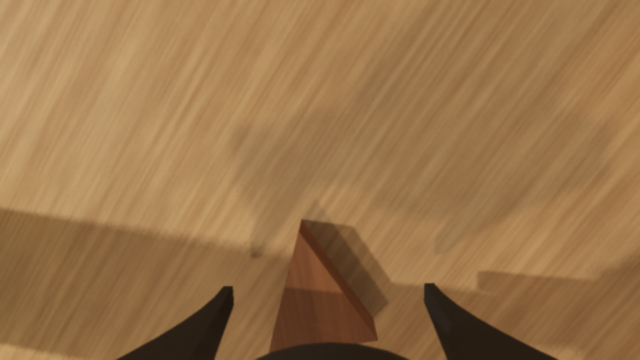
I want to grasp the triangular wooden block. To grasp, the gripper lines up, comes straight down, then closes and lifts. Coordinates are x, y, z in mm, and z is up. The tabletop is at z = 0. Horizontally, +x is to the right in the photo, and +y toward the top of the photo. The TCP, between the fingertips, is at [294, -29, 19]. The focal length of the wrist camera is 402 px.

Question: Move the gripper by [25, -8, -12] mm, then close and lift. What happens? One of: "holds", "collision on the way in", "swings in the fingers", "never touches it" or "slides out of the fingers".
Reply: collision on the way in
